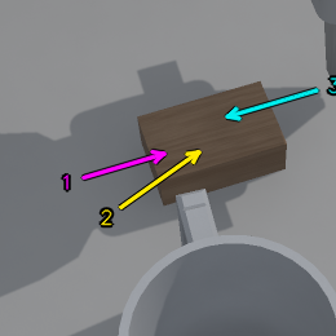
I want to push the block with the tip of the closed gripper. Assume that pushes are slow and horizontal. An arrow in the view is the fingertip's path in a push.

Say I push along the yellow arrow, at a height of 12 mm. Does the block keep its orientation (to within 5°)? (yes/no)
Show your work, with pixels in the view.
The push goes from (120, 207) to (198, 152).
In the view, it goes mostly right.
The center of mass is at (212, 143).
The push's line passes through the center of mass.
Pushing right, through the center of mass, slides it with almost no turn.
Answer: yes
